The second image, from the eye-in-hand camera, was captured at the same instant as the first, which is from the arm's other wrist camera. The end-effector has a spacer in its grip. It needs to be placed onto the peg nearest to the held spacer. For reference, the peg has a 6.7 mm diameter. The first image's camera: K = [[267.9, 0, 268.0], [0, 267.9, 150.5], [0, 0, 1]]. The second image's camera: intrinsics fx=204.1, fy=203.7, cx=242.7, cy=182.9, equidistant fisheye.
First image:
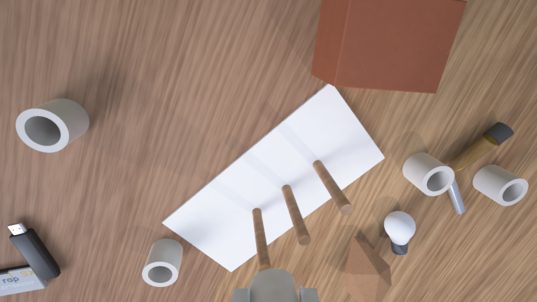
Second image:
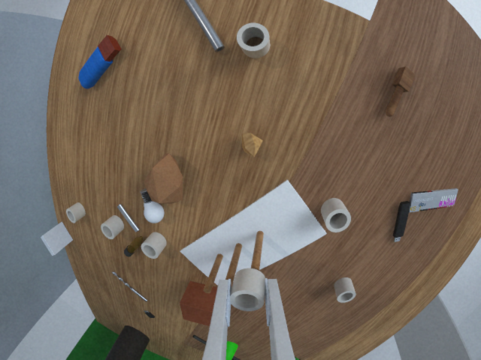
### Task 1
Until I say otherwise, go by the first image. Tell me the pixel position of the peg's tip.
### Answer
(265, 269)
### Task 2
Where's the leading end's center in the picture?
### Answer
(272, 283)
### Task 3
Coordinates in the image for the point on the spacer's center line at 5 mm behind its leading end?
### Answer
(273, 292)
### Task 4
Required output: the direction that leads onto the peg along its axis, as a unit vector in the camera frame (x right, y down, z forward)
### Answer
[-0.13, -0.41, 0.90]
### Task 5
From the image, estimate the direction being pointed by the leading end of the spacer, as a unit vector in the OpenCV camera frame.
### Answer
[-0.11, -0.45, 0.89]
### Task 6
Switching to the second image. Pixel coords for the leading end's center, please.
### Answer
(250, 279)
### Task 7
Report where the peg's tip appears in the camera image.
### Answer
(254, 270)
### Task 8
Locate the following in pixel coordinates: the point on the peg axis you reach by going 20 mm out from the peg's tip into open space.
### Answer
(251, 290)
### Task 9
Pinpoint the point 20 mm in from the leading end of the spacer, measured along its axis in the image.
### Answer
(246, 299)
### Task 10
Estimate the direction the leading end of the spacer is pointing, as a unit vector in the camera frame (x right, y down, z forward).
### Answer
[0.13, -0.31, 0.94]
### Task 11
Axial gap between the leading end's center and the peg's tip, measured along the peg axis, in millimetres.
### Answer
9.1 mm
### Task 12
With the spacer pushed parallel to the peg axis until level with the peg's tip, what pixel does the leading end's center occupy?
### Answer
(251, 270)
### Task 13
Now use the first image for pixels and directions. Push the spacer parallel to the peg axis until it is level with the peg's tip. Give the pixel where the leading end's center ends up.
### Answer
(269, 268)
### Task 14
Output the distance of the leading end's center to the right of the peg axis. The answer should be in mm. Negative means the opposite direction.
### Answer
2.4
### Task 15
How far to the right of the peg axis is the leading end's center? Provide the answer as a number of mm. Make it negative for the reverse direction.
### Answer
2.4
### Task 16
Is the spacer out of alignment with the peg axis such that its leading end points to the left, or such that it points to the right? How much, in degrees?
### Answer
Right, 1°
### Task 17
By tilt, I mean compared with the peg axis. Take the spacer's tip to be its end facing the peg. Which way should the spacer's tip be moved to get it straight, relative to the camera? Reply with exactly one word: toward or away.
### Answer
away
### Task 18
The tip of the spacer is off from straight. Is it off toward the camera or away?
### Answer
toward
